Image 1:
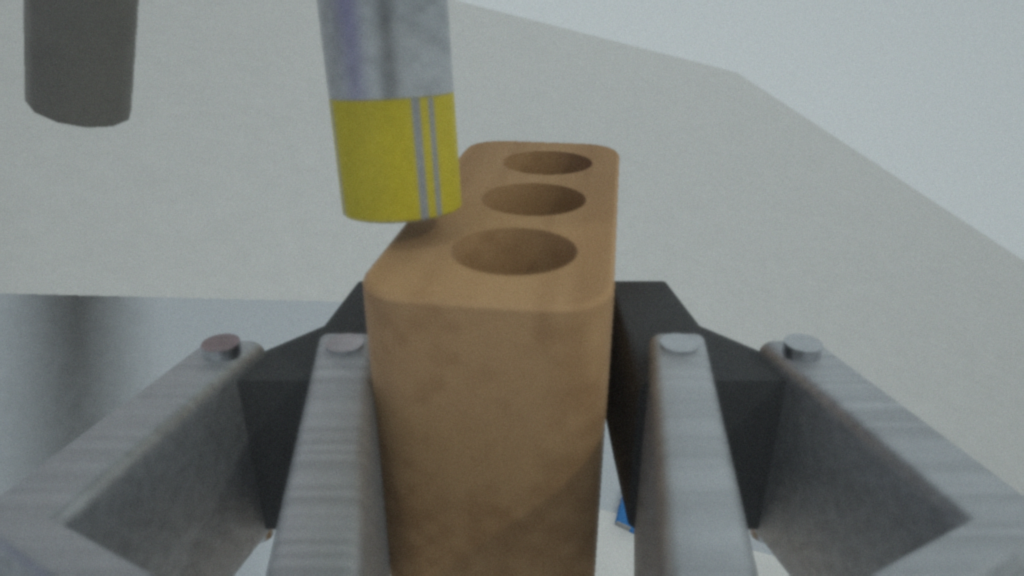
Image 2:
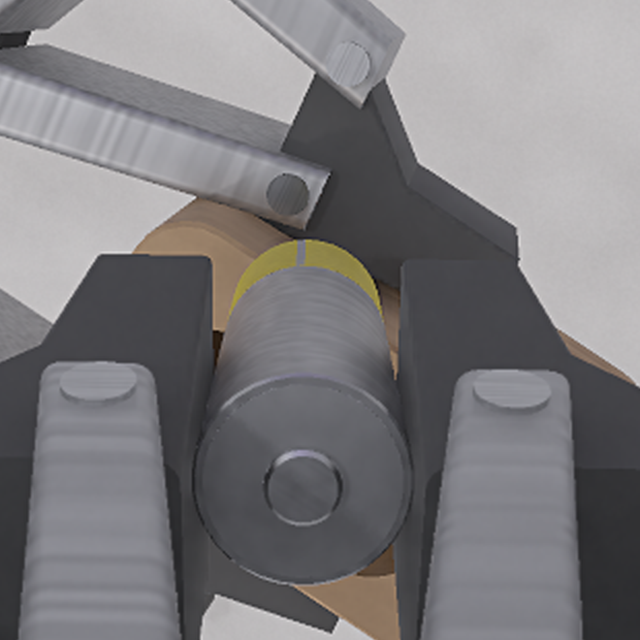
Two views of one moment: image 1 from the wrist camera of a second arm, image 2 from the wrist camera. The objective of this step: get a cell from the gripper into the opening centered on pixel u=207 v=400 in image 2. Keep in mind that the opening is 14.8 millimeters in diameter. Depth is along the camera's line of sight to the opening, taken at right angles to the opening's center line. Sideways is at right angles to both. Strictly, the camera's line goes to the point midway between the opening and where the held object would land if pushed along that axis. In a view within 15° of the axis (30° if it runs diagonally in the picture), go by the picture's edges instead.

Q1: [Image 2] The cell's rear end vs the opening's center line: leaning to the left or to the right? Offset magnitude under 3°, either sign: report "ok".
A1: Right

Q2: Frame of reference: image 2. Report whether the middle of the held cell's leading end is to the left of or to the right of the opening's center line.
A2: Right

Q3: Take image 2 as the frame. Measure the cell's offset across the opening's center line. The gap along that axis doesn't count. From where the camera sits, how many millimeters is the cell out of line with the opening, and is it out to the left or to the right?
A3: 3.7 mm, to the right

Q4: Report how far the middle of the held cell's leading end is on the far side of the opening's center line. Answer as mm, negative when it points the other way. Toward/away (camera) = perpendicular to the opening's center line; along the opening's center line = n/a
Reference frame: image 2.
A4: -14.0

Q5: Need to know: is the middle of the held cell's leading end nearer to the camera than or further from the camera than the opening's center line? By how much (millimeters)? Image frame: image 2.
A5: Nearer, 14.0 mm
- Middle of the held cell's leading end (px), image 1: [403, 210]
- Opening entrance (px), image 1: [514, 249]
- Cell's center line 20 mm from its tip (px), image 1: [386, 36]
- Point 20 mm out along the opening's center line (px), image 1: [514, 73]
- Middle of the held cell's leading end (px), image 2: [306, 311]
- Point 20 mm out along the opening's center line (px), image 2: [166, 463]
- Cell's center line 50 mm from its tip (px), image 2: [303, 482]
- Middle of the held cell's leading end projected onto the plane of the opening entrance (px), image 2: [309, 305]
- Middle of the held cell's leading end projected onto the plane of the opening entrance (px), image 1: [404, 233]
